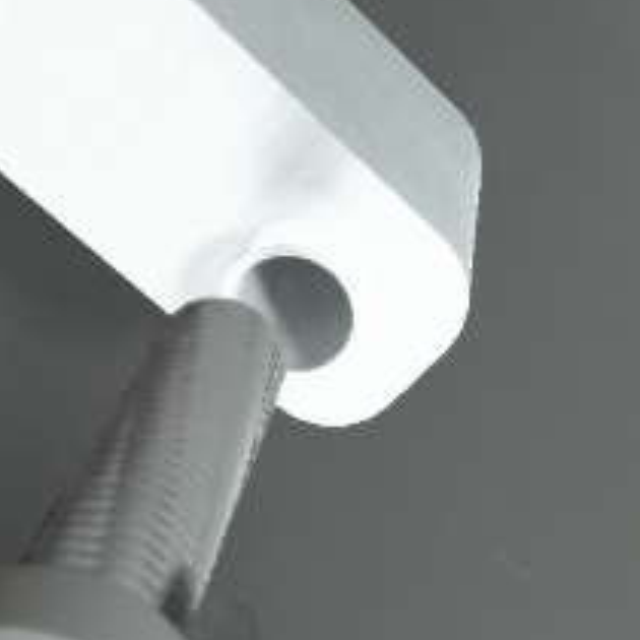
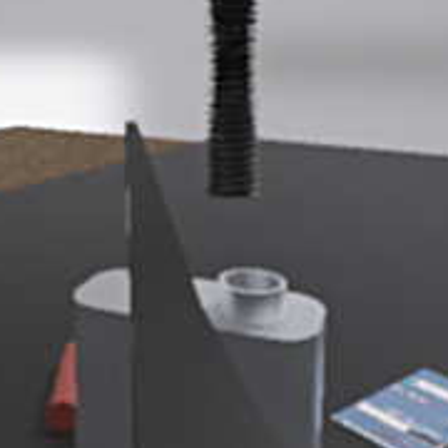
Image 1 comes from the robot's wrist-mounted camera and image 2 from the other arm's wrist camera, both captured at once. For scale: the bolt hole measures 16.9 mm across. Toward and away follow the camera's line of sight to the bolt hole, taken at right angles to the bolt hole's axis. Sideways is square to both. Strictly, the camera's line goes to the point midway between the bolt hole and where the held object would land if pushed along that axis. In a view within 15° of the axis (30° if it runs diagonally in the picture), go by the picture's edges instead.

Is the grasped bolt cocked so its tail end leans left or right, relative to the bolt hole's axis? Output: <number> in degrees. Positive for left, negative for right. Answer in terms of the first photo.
1

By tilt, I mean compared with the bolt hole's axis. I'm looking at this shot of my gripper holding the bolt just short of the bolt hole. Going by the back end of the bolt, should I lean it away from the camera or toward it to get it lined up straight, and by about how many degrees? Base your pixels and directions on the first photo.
Away from the camera, 2°

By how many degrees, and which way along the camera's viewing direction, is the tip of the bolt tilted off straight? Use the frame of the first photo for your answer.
2° away from the camera

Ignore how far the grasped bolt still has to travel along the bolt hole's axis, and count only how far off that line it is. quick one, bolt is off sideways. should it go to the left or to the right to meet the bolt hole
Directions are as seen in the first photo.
to the right

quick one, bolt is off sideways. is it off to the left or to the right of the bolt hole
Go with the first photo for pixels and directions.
to the left

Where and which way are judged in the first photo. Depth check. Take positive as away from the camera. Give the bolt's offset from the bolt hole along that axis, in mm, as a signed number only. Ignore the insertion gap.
-2.4
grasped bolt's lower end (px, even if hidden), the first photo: (221, 356)
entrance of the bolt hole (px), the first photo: (291, 314)
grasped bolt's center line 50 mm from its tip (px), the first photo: (127, 551)
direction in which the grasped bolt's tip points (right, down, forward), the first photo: [-0.02, -0.50, 0.87]
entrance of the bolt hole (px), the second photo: (252, 280)
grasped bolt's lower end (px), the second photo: (232, 195)
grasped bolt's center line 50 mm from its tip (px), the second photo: (232, 28)
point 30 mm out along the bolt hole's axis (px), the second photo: (254, 183)
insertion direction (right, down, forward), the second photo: [0.00, 0.99, 0.12]
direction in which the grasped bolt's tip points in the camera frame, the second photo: [0.02, 1.00, 0.09]
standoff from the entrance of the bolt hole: 25.7 mm
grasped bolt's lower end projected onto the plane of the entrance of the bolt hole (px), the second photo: (230, 277)
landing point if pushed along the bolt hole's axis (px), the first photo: (254, 281)
